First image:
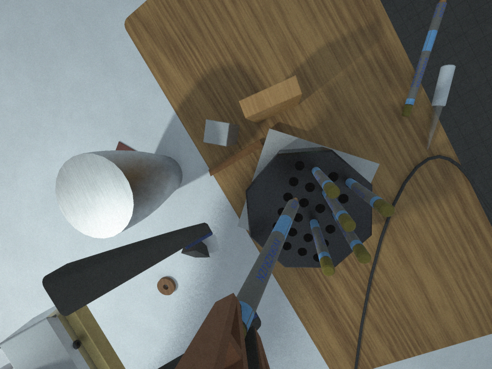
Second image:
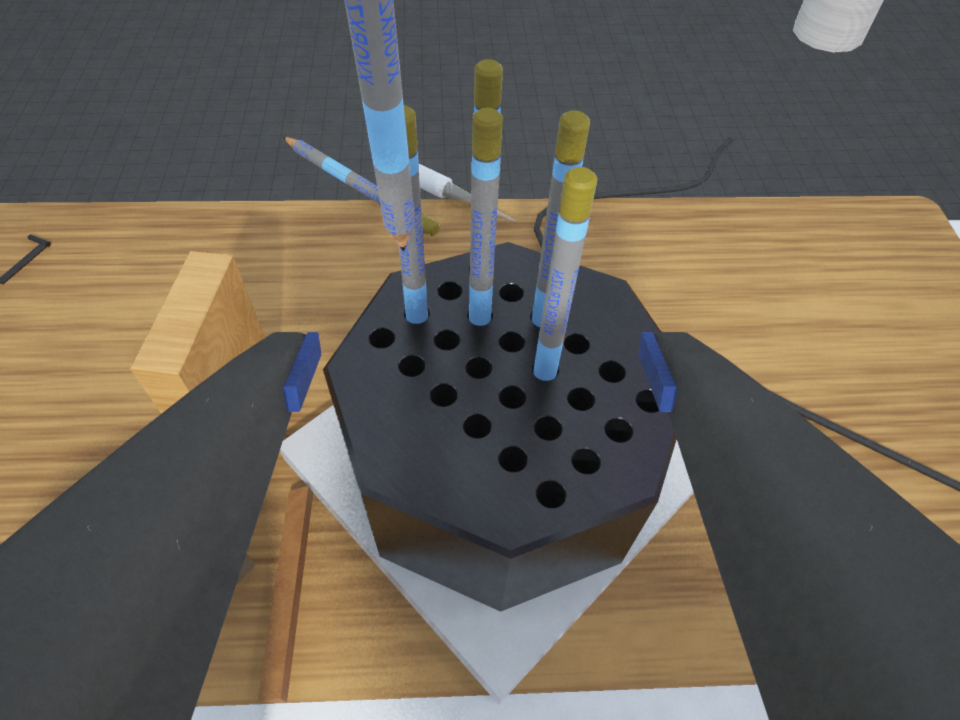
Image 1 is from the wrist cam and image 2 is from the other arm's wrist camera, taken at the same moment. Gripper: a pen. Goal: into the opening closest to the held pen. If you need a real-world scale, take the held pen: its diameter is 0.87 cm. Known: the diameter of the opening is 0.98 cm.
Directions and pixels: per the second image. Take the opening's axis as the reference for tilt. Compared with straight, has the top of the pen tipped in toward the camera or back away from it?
It has tipped 14 degrees in toward the camera.
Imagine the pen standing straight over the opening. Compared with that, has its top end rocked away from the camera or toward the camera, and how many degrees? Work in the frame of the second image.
Toward the camera, 14 degrees.
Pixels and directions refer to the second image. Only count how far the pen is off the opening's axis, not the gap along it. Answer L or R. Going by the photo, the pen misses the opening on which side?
R
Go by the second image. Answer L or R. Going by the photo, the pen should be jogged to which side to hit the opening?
L
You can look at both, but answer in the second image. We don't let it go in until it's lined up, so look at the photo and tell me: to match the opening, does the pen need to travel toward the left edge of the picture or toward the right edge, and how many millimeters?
Toward the left edge, 1.0 mm
